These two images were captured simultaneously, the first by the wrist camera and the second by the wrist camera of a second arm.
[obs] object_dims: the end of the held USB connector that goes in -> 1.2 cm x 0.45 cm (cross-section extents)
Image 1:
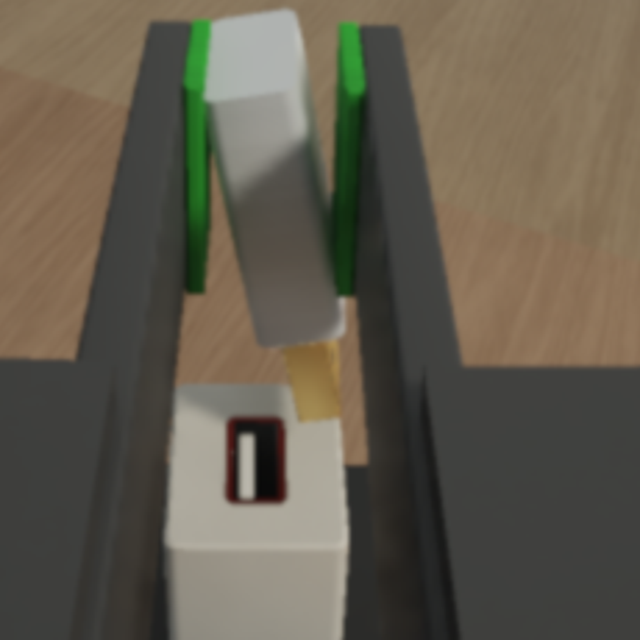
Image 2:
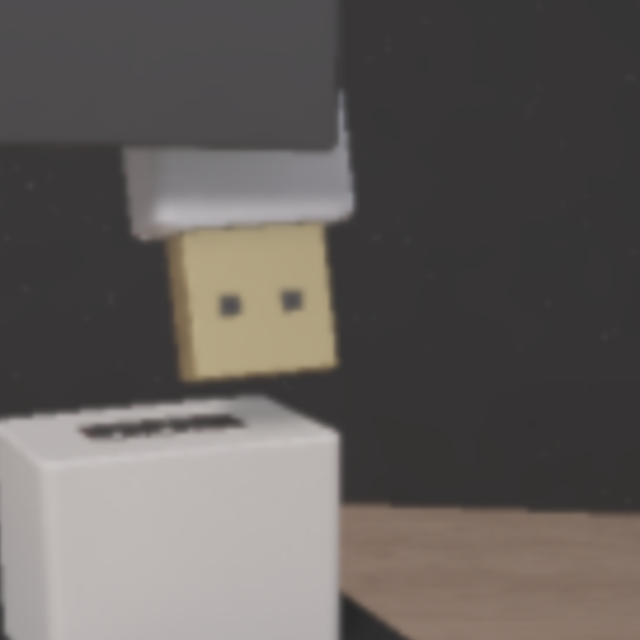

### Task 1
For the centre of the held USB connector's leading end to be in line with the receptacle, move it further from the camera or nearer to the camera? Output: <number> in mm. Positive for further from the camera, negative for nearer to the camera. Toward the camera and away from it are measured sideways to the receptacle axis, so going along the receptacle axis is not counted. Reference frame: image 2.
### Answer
4.1

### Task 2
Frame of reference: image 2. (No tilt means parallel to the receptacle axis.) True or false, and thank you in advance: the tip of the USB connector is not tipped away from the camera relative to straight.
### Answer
True

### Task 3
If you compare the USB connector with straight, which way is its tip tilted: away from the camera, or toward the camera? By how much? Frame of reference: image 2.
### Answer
Toward the camera, 10 degrees

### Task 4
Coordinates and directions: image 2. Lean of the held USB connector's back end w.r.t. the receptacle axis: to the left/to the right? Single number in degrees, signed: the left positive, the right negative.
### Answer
4

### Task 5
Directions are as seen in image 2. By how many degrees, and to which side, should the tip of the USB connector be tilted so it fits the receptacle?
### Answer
4° to the left

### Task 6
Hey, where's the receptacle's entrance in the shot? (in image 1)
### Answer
(255, 459)

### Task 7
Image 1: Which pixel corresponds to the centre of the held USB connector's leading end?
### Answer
(319, 384)

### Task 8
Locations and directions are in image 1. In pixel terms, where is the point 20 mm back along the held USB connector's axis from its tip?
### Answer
(287, 232)

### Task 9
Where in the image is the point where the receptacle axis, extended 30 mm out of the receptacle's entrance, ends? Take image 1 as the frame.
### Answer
(258, 220)

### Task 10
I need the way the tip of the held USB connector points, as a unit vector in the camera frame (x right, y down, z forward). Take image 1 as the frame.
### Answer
[0.16, 0.86, 0.49]

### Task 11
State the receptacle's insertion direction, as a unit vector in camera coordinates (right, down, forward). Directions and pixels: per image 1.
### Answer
[-0.03, 0.88, 0.48]

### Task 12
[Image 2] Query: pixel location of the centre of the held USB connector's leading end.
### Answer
(259, 374)

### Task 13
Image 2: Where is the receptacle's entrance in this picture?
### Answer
(162, 426)

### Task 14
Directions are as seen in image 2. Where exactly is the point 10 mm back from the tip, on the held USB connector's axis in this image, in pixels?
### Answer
(246, 252)

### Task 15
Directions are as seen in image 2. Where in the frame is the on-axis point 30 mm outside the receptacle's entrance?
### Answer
(149, 69)

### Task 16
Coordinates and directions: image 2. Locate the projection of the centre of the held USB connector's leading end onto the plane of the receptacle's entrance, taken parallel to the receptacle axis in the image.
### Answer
(259, 435)

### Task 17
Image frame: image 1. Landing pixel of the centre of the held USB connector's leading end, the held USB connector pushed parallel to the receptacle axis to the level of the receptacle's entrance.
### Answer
(317, 420)

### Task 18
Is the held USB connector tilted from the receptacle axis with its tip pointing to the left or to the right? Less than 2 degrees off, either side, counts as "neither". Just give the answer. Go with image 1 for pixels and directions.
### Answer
right

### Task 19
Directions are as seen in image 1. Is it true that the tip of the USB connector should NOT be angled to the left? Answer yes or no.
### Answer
no
